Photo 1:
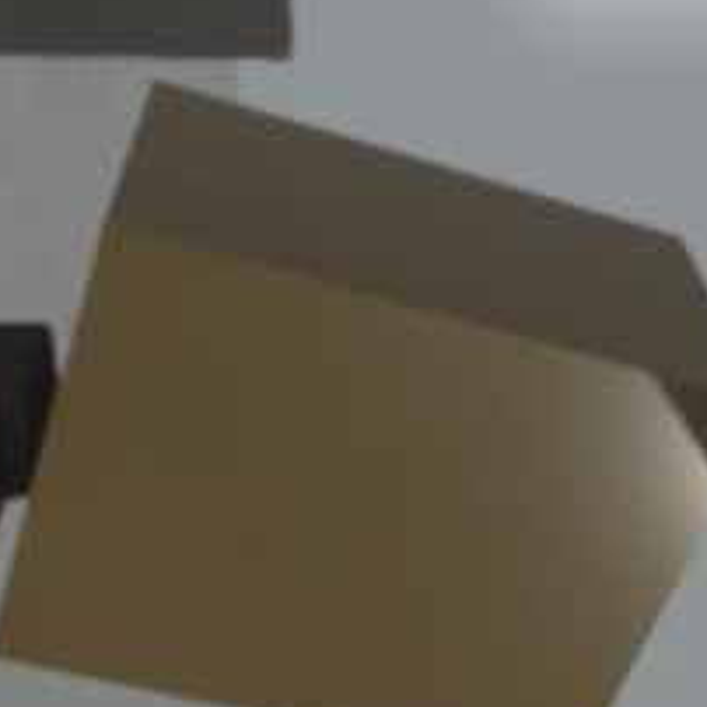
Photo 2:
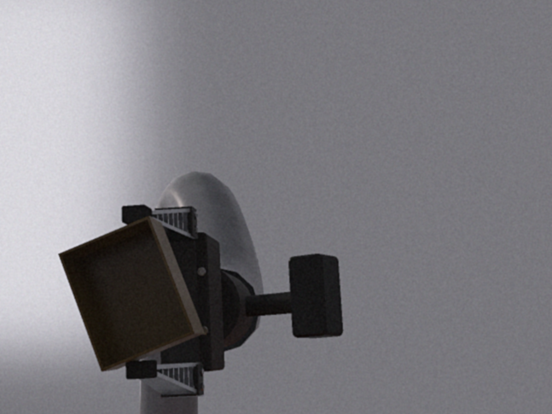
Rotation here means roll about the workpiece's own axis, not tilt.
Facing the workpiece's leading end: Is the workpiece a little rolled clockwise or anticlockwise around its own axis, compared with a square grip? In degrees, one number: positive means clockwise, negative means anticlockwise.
-19
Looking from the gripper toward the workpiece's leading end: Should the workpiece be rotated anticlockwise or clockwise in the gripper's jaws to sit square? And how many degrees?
19 degrees anticlockwise
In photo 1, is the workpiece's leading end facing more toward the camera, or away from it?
away
